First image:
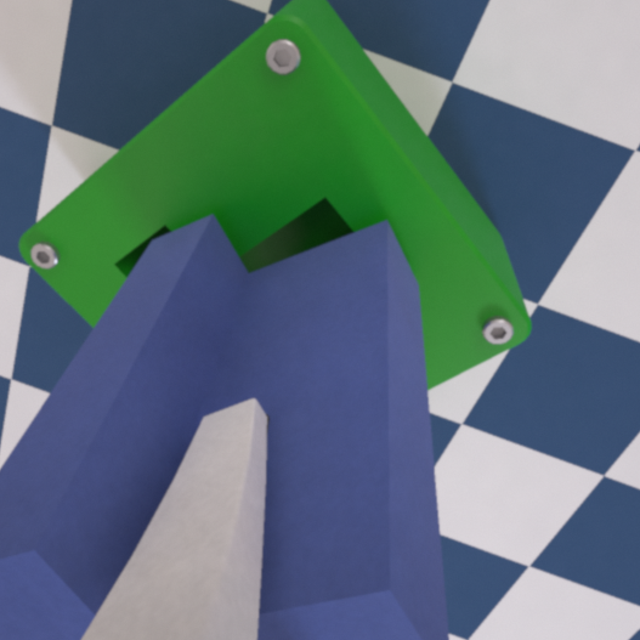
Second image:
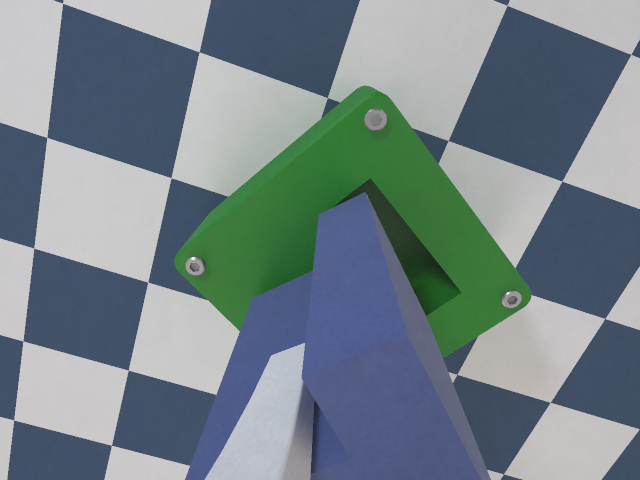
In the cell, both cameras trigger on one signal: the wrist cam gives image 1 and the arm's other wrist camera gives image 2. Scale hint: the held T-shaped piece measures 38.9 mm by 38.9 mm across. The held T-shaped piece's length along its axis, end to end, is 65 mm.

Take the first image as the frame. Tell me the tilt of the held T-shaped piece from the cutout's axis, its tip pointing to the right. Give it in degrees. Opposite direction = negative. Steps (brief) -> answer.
Tip at [299, 291]
30 mm back along its center line: [275, 407]
If it were straight, that would be at [273, 402]
The difference has a component of 3.4 px to the right
At about 7.33 px/mm, that's 3.4 / 7.33 = 0.5 mm
Its rear end leans asin(0.5 / 30) = 1° that way, so its tip points to the left
So: -1
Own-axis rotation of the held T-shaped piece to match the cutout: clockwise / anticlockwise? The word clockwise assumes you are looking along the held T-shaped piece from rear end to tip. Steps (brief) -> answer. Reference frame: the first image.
Across its tip, its midline runs from [207, 324] to [403, 253]
Matched to the cutout, that would run from [220, 341] to [390, 233]
So it's rolled about 12° clockwise
So: anticlockwise
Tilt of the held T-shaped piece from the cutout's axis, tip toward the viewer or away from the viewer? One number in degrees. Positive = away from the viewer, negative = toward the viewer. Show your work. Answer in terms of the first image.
If it were straight, the held T-shaped piece would be seen about 31° from end-on
It's seen about 33° from end-on
Its rear end leans 33 - 31 = 2° away from the viewer, so its tip points toward the viewer
So: -2
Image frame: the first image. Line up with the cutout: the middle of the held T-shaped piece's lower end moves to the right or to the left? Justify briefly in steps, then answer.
Tip at [299, 291], cutout at [263, 287]
Gap along the axis ≈ 2.1 mm
Pushed straight in, it lands at [301, 285]
Its miss has a component of 35.6 px to the right
Scale that way ≈ 5.54 px/mm
Offset = 35.6 / 5.54 = 6.4 mm
So: left
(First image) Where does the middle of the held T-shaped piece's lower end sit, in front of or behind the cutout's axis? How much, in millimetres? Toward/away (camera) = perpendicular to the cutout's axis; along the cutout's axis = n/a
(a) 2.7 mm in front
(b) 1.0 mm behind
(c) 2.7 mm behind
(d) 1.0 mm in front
a
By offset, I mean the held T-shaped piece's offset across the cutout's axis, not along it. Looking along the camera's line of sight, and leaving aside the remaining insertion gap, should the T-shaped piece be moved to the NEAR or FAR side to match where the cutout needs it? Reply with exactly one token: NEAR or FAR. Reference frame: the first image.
FAR
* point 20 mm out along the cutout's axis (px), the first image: [241, 352]
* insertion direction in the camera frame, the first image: [0.15, -0.45, 0.88]
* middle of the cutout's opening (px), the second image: [355, 282]
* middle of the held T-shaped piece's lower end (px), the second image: [329, 289]
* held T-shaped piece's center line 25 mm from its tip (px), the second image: [328, 341]
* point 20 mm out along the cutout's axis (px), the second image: [360, 323]
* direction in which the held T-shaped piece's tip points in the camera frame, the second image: [0.02, -0.33, 0.94]
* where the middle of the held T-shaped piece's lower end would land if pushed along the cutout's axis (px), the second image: [329, 286]
